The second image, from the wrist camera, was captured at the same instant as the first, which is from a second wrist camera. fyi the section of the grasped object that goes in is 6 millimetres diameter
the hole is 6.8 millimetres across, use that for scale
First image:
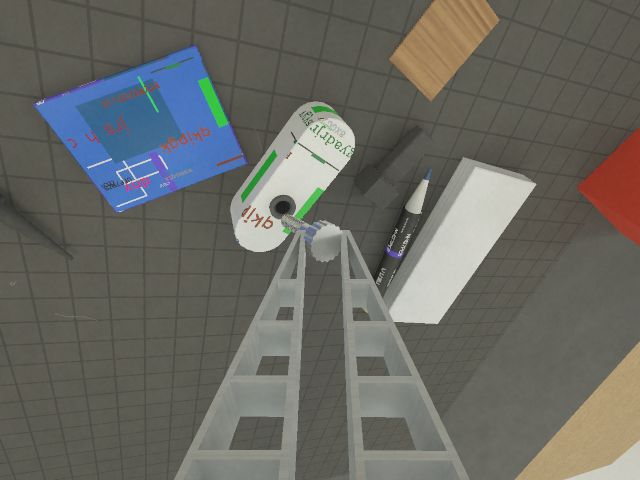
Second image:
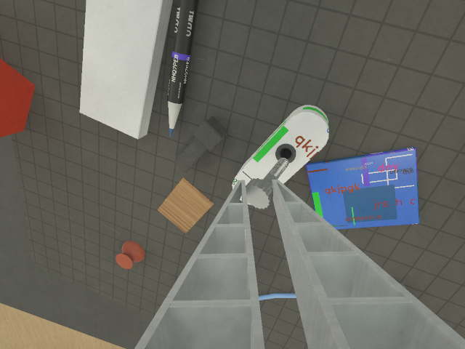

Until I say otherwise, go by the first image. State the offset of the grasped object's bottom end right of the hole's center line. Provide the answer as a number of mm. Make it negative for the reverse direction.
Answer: 0

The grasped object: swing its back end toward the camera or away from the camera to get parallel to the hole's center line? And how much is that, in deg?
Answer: 10° away

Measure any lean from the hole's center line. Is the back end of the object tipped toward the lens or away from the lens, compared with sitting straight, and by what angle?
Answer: Toward the lens, 10°

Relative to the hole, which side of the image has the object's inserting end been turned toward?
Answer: Left

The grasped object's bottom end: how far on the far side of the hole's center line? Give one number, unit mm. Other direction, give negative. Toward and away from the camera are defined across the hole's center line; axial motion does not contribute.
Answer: -1

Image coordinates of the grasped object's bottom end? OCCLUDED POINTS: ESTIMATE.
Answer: [286, 220]

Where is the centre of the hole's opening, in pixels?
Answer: [283, 208]

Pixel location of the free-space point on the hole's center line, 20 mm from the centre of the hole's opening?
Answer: [292, 234]

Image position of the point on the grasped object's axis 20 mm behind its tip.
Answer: [311, 234]

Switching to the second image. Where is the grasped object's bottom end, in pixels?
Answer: [284, 162]

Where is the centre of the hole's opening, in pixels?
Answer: [285, 154]

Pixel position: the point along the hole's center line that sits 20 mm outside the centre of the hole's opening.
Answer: [280, 167]

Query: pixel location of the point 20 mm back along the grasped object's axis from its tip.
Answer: [267, 183]

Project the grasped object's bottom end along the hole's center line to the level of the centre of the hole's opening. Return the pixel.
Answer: [286, 155]

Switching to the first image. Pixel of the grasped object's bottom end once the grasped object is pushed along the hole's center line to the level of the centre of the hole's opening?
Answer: [281, 207]

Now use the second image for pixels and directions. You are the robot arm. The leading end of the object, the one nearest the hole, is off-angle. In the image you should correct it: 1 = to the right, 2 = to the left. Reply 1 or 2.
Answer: 2
